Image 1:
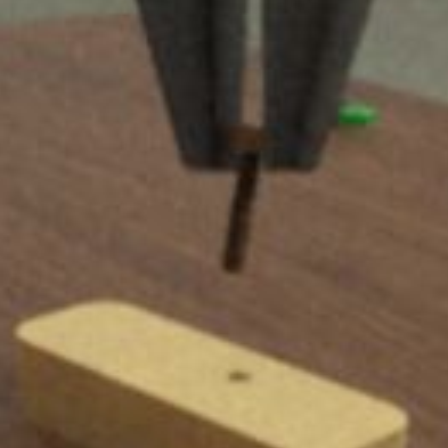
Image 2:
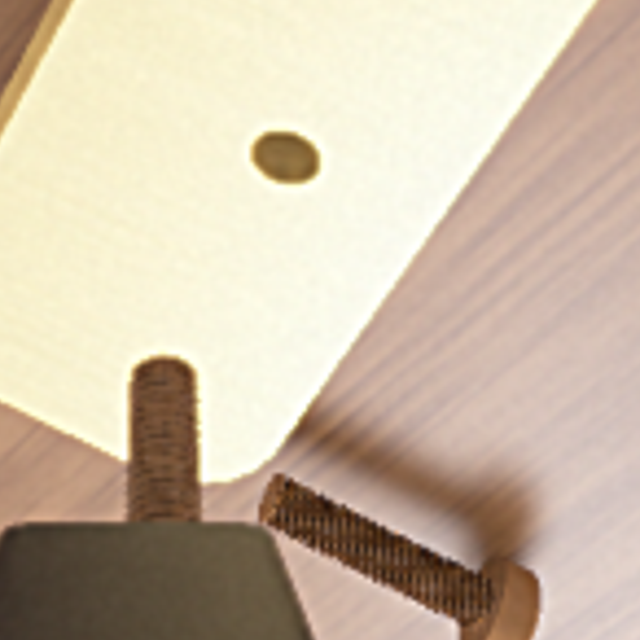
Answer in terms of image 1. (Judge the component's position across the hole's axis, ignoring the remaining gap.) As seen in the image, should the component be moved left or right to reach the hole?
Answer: Right
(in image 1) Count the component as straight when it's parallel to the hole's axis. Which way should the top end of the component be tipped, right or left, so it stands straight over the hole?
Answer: It should be tipped left.
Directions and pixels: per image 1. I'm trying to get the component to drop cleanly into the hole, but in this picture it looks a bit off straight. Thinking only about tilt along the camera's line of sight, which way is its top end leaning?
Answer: Away from the camera
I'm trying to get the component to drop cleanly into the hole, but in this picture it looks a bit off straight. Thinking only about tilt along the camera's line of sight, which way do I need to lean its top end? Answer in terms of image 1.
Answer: Toward the camera
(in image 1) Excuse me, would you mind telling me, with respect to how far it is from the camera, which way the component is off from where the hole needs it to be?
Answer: Too near the camera
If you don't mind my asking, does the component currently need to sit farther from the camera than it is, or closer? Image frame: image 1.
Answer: farther
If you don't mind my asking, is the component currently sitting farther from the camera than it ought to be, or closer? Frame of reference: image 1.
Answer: closer
